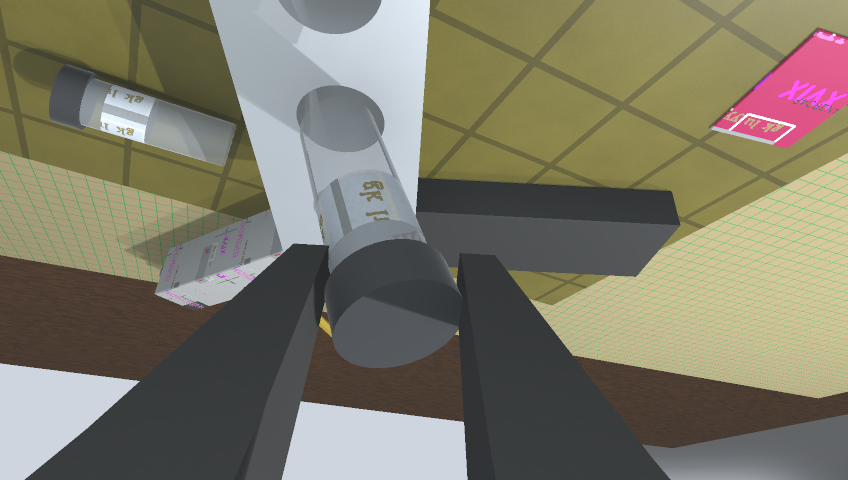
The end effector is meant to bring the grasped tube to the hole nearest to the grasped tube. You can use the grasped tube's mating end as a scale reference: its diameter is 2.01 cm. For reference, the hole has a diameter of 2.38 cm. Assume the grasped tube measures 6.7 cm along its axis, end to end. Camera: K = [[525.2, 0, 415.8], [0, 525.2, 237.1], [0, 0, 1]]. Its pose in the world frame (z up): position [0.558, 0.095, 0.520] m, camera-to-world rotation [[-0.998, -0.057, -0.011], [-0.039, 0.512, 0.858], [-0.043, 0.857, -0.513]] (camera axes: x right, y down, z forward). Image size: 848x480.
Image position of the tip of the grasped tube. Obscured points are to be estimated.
(337, 129)

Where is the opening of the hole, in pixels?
(340, 121)

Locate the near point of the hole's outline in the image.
(346, 86)

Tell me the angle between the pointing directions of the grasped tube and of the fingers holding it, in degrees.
22°

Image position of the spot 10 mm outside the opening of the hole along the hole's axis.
(336, 147)

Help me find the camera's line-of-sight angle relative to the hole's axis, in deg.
43°

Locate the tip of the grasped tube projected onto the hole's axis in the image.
(339, 129)

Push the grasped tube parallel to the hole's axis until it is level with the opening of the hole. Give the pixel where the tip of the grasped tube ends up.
(339, 120)

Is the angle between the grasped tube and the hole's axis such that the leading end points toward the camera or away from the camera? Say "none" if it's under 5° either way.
away

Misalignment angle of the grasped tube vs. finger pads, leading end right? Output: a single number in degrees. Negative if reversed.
-17

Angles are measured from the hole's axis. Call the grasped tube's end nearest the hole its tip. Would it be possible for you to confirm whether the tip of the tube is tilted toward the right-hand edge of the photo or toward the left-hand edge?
It is tilted toward the left-hand edge.

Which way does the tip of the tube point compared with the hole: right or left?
Left

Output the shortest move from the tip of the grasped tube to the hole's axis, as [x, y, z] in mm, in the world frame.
[-0.4, 0.1, 0.0]

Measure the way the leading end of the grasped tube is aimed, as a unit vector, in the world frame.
[0.30, 0.27, -0.91]

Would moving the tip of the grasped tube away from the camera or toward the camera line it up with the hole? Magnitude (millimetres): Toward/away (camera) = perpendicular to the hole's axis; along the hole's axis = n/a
0.0 mm

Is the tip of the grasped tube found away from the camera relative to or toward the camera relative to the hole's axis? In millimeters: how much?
0.0 mm

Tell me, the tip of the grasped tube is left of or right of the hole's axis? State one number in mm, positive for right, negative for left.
-0.4

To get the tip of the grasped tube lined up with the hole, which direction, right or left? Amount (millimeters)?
right, 0.4 mm

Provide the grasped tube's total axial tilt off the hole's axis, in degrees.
21°
